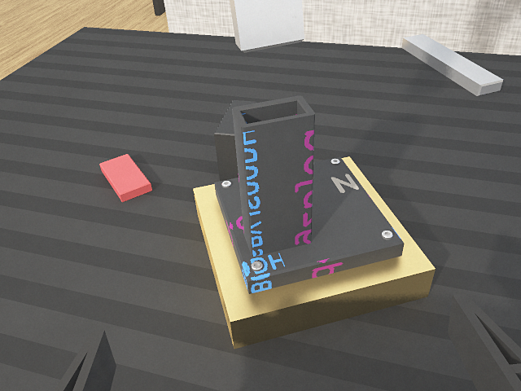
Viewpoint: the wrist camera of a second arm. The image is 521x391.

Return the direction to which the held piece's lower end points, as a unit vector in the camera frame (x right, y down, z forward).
[0.12, 0.83, 0.54]

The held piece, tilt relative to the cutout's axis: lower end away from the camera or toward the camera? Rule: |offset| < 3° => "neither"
Toward

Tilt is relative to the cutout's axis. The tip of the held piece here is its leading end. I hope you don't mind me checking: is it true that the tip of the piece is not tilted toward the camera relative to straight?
No

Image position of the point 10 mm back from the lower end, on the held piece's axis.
(266, 13)

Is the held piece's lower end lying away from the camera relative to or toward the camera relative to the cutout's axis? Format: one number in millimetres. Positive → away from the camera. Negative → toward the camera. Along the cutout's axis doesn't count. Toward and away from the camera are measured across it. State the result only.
1

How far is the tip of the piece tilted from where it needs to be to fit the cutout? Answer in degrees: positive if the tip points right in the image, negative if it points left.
+4°

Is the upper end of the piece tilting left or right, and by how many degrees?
Left, 4 degrees

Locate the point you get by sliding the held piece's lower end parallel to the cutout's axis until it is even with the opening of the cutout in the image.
(272, 109)

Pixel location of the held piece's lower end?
(269, 44)

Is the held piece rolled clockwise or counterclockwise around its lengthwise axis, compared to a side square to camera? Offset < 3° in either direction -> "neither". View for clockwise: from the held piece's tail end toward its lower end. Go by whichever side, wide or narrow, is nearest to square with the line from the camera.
Counterclockwise

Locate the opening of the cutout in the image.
(272, 110)

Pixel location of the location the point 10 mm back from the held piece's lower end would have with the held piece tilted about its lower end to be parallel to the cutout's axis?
(268, 13)
